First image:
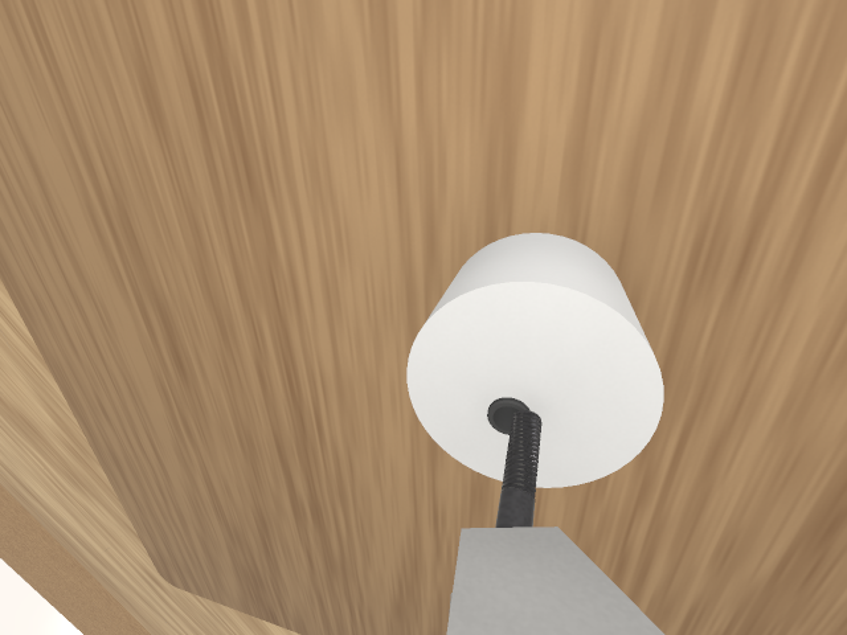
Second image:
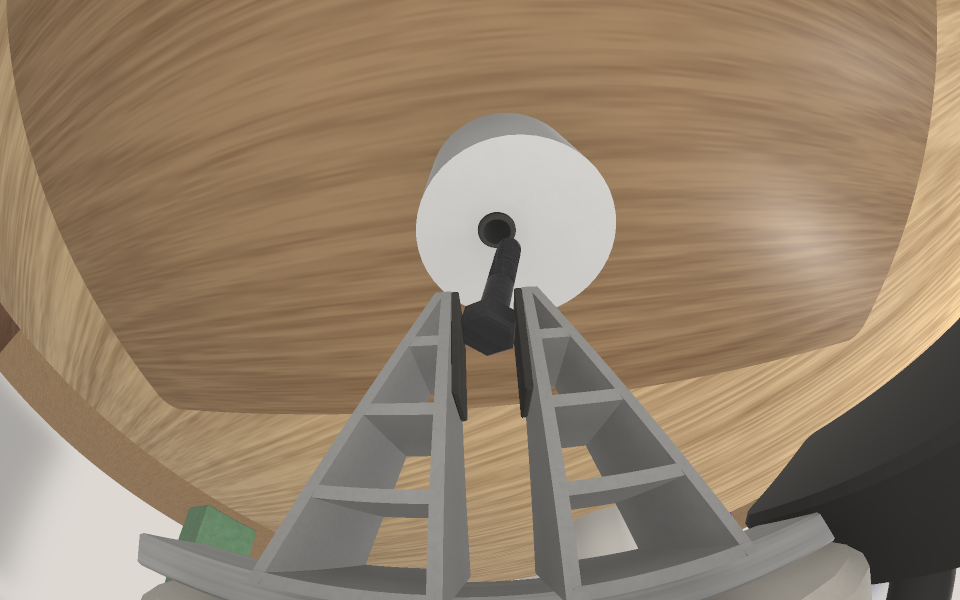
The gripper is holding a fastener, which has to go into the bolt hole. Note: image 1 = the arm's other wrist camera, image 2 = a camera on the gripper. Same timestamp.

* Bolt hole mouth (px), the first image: [508, 419]
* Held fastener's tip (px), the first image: [527, 418]
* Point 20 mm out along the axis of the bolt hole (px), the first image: [497, 495]
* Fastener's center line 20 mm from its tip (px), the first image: [515, 513]
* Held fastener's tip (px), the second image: [509, 247]
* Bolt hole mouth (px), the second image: [497, 231]
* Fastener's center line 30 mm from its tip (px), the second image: [490, 323]
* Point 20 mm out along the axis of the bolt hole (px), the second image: [503, 274]
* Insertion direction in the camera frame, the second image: [-0.02, -0.58, 0.81]
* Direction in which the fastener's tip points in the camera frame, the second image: [0.18, -0.57, 0.80]
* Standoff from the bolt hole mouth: 2.1 mm
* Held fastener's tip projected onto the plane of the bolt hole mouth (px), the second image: [508, 244]
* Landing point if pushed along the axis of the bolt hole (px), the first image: [527, 412]
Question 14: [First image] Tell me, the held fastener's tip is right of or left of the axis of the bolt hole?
Right
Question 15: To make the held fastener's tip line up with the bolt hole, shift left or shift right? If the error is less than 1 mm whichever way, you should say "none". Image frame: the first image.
Left
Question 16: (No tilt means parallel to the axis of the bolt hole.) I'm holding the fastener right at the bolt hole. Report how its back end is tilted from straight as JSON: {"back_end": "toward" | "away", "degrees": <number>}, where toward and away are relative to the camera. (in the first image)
{"back_end": "away", "degrees": 12}
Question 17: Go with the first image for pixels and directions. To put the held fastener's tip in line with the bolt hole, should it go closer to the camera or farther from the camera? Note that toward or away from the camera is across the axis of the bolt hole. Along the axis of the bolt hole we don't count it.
Farther
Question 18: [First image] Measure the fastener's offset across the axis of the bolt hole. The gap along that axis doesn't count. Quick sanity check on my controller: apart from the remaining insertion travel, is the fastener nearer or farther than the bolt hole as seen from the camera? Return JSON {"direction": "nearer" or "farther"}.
{"direction": "nearer"}
